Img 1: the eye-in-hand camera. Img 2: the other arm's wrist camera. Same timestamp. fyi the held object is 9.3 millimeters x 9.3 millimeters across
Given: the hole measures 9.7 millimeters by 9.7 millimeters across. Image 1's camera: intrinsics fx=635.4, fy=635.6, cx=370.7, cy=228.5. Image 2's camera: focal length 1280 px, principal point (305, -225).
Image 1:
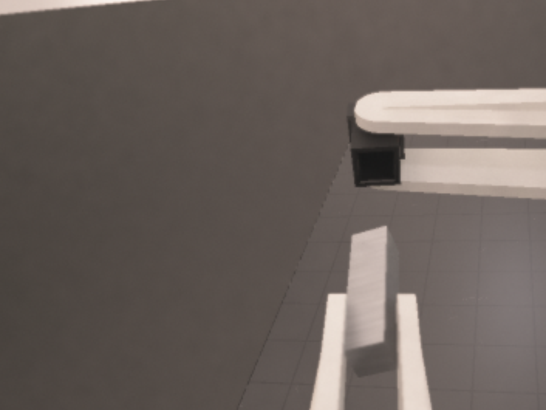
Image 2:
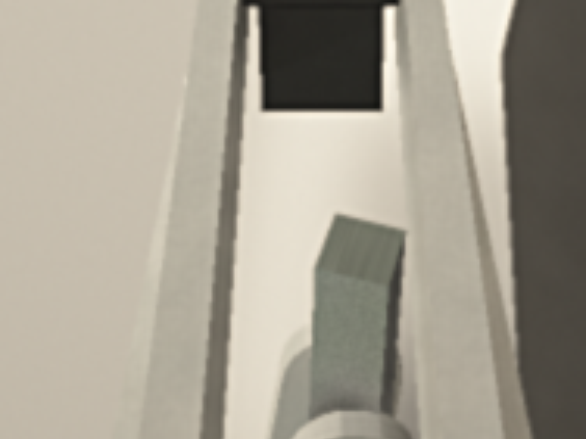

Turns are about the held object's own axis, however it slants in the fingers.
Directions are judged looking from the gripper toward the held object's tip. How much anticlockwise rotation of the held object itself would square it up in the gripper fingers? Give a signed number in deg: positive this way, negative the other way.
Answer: -21
